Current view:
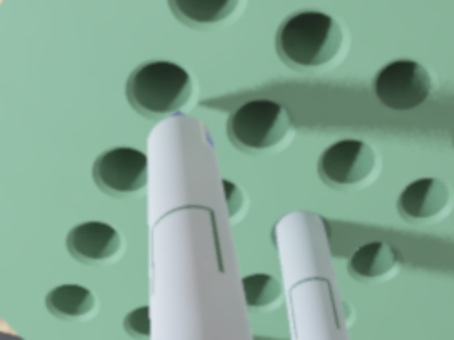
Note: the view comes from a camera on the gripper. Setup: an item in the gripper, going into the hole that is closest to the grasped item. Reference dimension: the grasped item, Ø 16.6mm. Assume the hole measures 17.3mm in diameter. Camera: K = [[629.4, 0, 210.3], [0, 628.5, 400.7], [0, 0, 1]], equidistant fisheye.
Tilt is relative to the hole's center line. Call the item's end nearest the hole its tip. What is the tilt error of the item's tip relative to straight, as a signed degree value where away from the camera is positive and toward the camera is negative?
+4.9°

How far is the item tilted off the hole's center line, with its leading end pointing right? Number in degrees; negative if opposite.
-3.1

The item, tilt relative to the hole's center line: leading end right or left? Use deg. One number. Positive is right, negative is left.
-3.1

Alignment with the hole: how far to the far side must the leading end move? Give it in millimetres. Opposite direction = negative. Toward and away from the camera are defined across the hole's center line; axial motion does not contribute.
-3.7

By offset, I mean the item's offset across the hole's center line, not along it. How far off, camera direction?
3.7 mm too far from the camera.

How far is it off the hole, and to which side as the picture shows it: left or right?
4.8 mm to the right
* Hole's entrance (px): [162, 90]
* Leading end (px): [177, 112]
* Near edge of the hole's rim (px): [163, 63]
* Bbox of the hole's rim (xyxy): [132, 63, 192, 115]
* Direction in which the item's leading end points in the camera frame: [-0.08, -0.76, 0.65]
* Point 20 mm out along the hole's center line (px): [159, 122]
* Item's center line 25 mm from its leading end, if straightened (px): [175, 157]
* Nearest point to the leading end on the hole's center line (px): [161, 100]
